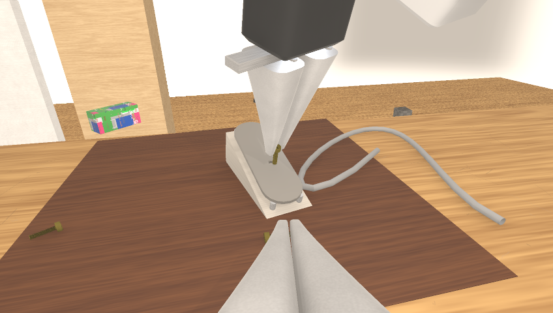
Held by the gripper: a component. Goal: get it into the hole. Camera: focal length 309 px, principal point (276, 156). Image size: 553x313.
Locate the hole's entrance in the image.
(271, 162)

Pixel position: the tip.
(274, 163)

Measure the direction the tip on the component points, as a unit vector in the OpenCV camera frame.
[-0.09, 0.71, 0.70]

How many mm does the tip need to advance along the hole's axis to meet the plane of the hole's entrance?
2.1 mm

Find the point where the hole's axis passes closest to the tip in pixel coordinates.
(271, 160)

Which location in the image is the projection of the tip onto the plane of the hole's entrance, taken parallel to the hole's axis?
(274, 164)

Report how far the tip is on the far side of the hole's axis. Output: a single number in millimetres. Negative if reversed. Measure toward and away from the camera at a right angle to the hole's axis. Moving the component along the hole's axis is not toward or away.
-2.9

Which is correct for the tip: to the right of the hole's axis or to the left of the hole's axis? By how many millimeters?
2.7 mm right

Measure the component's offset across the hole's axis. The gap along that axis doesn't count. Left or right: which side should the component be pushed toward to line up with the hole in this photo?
left
